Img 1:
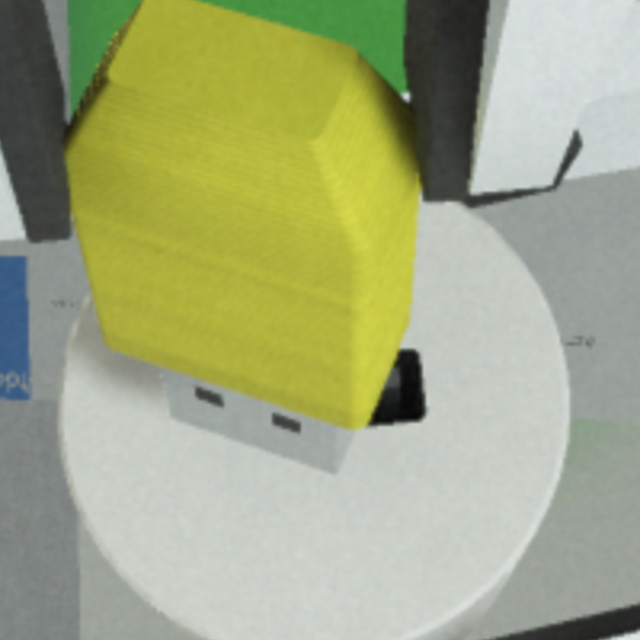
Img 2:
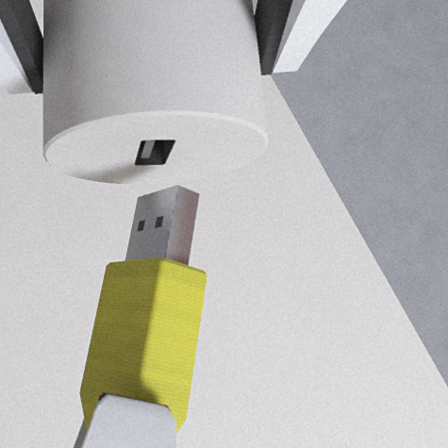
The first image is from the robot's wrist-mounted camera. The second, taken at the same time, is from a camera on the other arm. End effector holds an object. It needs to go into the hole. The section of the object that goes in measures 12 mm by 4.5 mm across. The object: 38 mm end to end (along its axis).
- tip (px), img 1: (264, 419)
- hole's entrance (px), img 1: (331, 393)
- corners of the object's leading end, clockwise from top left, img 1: (194, 362), (361, 419), (337, 477), (168, 419)
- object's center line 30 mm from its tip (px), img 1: (241, 164)
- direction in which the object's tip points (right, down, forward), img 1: [0.08, 0.39, 0.92]
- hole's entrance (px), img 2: (153, 153)
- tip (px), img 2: (167, 194)
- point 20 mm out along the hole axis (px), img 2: (160, 281)
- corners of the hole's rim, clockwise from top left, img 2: (140, 139), (176, 139), (164, 165), (133, 165)
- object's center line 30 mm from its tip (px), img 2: (132, 387)
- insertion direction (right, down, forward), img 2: [-0.04, -0.96, 0.27]
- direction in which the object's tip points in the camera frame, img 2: [0.19, -0.93, 0.32]
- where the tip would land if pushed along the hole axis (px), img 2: (165, 161)
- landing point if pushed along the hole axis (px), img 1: (269, 436)
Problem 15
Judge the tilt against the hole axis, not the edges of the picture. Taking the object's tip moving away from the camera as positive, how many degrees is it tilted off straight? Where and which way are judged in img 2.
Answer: 4.3°
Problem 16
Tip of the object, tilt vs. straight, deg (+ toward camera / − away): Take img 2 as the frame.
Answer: -4.3°
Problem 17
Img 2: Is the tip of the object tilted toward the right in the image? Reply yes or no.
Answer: yes
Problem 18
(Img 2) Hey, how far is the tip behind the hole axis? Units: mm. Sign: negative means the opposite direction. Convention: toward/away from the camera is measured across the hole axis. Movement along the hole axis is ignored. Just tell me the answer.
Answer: 5
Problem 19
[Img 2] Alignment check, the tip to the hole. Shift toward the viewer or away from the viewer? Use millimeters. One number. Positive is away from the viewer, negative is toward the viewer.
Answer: -5
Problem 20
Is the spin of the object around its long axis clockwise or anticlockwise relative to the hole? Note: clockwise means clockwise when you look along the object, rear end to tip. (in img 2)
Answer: clockwise
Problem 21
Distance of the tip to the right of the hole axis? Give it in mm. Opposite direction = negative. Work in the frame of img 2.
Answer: 2
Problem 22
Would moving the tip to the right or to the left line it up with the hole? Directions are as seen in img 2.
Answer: left
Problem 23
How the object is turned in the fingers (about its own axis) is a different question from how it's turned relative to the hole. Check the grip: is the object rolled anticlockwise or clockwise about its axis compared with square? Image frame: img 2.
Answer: clockwise
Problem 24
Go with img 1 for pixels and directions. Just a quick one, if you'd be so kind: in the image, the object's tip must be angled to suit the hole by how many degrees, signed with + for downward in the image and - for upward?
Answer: -13.8°
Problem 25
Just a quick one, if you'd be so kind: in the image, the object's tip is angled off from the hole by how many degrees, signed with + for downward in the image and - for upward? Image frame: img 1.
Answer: +13.8°
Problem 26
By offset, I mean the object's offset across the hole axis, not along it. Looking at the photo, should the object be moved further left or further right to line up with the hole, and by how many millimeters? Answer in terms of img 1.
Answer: Further right, 4 mm
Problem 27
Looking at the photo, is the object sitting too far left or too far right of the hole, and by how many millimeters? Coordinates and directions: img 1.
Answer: Too far left, 4 mm
